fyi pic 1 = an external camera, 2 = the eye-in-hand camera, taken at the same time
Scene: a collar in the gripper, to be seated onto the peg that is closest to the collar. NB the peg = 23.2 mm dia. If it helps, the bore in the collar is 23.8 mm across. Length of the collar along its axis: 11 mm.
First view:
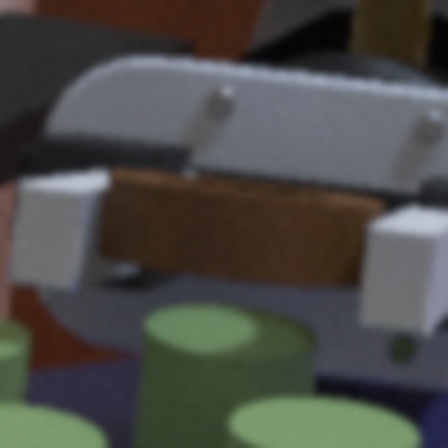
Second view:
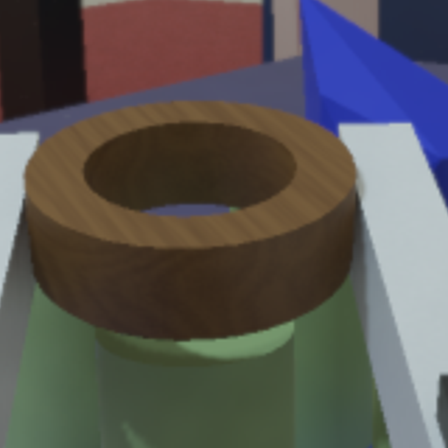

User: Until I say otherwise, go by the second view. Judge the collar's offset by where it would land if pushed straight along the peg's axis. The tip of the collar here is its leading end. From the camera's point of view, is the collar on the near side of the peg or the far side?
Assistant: The far side.
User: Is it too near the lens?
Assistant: No
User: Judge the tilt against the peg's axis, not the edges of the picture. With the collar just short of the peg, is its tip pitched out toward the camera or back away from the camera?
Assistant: Back away from the camera
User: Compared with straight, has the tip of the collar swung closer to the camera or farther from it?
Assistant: farther
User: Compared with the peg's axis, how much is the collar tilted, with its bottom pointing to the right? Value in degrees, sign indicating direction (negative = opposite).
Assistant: 0
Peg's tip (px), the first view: (232, 330)
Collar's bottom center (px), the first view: (236, 271)
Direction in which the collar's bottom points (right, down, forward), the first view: [-0.12, 0.99, -0.03]
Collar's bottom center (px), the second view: (191, 252)
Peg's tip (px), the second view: (194, 326)
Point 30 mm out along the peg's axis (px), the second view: (185, 71)
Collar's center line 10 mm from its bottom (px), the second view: (189, 174)
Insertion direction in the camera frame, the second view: [0.03, 0.96, 0.27]
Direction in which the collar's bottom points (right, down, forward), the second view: [0.02, 0.89, 0.46]
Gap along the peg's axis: 8.7 mm
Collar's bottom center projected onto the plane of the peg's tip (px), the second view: (194, 322)
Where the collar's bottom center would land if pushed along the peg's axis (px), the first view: (230, 333)
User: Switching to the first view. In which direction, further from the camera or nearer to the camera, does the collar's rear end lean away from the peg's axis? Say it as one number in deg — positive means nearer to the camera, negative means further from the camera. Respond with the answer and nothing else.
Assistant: -12
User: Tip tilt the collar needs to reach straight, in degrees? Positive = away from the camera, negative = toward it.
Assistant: +12°
